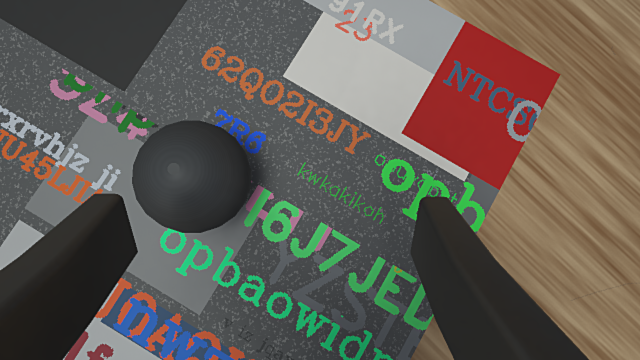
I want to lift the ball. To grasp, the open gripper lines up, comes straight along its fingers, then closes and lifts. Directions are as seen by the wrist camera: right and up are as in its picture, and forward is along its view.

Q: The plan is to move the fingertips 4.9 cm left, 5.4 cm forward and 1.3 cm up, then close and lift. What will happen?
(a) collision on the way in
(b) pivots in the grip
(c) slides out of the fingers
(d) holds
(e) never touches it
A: d

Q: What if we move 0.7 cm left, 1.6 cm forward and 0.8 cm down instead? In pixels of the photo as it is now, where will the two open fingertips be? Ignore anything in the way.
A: (135, 245) and (380, 246)
